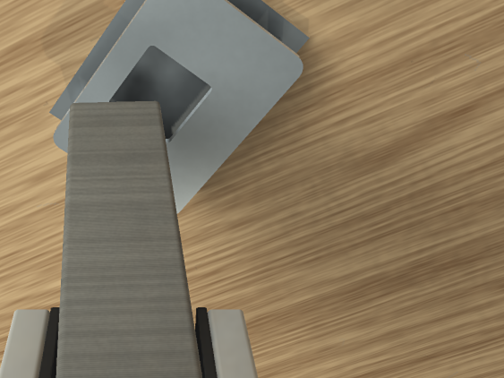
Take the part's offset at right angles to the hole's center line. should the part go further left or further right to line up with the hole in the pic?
further right
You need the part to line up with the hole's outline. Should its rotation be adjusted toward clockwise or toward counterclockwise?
It should be adjusted toward clockwise.
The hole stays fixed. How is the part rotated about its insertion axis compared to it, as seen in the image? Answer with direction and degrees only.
counterclockwise 35 degrees
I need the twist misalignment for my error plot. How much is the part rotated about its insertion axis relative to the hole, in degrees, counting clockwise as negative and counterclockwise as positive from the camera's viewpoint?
35°
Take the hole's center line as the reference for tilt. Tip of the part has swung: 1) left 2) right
1
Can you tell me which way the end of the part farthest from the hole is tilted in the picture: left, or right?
Right
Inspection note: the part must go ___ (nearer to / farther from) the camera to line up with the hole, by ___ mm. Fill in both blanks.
Farther from, 1 mm
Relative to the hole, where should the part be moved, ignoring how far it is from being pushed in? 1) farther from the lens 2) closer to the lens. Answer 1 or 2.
1
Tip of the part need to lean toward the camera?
No
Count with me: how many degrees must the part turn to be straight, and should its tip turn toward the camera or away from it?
4 degrees, away from the camera.
